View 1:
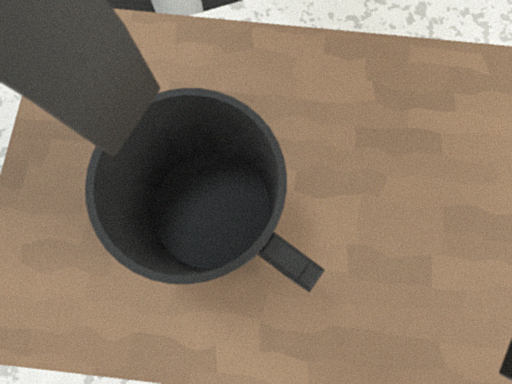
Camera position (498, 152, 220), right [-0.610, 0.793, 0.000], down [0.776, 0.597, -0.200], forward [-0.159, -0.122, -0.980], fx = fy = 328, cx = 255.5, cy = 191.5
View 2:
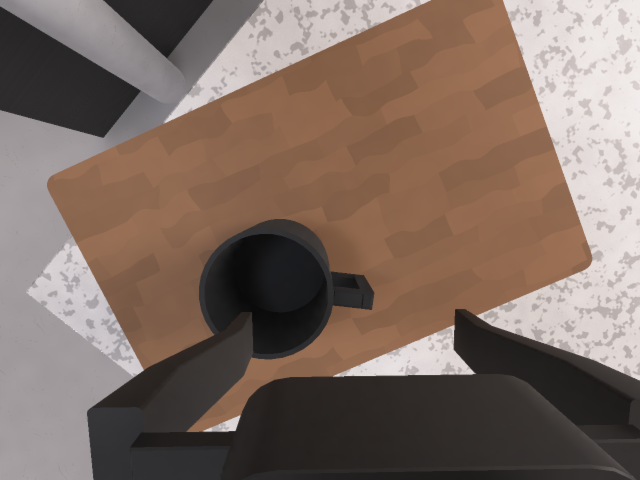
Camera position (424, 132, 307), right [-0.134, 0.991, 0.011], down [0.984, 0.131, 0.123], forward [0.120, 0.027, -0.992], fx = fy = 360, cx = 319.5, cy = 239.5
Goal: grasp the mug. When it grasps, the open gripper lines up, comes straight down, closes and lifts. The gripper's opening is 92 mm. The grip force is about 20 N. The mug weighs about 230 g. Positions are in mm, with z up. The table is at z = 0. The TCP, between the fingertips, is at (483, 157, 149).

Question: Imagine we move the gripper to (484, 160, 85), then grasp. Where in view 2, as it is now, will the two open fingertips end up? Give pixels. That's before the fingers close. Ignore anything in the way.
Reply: (274, 296) and (419, 295)

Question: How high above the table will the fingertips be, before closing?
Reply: 85 mm

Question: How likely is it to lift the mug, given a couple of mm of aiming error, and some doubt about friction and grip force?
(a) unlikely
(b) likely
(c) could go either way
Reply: c

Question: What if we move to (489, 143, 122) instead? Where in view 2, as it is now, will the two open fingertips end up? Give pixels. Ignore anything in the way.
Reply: (233, 321) and (407, 319)

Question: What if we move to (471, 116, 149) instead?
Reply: (163, 294) and (369, 292)

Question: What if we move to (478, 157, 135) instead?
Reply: (258, 312) and (444, 310)

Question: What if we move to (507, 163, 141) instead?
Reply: (262, 375) and (451, 373)
